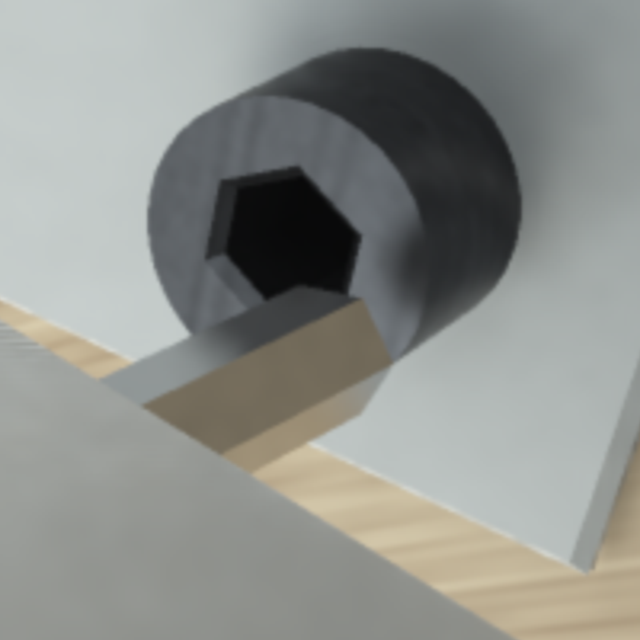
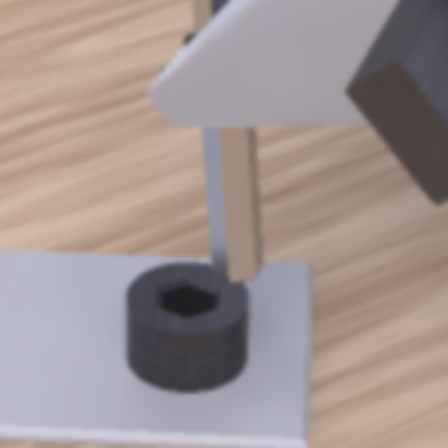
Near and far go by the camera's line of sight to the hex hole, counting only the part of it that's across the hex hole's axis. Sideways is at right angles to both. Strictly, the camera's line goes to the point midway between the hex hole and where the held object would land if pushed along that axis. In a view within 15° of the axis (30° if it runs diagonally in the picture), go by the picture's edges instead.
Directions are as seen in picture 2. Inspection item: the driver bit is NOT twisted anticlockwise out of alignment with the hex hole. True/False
True
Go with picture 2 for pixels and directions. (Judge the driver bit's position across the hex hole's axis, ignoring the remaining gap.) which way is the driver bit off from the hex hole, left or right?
right
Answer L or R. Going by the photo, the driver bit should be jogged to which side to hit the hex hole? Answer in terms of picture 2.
L
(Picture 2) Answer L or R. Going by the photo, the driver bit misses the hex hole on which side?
R
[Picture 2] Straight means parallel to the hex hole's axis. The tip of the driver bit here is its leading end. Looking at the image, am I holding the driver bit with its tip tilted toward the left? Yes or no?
No
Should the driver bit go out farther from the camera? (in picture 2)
Yes
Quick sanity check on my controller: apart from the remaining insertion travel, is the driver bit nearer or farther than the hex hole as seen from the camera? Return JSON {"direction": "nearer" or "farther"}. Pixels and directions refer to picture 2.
{"direction": "nearer"}
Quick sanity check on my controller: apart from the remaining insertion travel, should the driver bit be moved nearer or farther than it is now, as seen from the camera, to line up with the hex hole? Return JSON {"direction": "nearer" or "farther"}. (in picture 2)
{"direction": "farther"}
